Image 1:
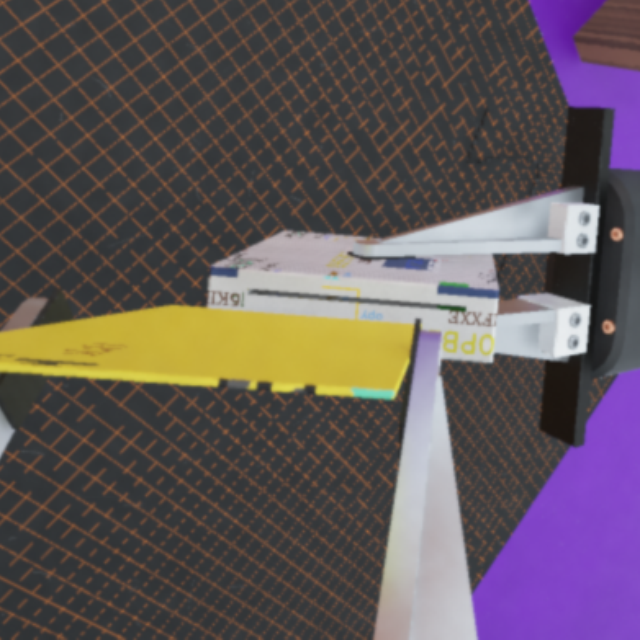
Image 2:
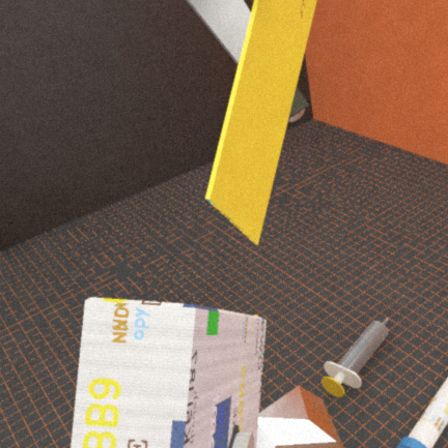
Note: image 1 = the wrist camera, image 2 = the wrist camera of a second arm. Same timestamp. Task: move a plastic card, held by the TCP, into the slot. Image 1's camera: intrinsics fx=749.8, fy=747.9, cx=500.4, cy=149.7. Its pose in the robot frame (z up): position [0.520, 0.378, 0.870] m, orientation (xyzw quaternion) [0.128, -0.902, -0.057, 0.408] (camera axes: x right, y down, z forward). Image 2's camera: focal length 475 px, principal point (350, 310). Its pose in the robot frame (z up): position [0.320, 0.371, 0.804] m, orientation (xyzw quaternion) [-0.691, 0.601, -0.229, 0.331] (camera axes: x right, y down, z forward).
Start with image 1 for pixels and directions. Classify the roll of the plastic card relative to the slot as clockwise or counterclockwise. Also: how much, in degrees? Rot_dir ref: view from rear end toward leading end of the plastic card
0.0°
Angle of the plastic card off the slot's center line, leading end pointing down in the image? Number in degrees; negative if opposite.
+9.0
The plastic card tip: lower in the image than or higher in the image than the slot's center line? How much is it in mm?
Higher, 1.3 mm
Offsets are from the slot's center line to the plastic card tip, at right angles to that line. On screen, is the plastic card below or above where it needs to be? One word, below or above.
above
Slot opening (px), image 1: (357, 300)
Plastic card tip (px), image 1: (298, 316)
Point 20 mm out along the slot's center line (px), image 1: (343, 319)
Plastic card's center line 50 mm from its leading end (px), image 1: (233, 340)
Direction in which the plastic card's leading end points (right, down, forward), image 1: [-0.07, 0.15, 0.99]
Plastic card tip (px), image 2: (237, 226)
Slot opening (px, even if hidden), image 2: (219, 311)
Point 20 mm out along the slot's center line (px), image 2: (225, 230)
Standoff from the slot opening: 23.0 mm
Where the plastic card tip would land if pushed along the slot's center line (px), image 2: (230, 313)
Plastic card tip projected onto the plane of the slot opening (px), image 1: (319, 295)
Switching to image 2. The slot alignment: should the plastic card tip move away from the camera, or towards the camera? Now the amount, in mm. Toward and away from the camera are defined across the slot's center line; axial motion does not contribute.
Towards, 9.0 mm
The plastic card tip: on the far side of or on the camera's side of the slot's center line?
Far side
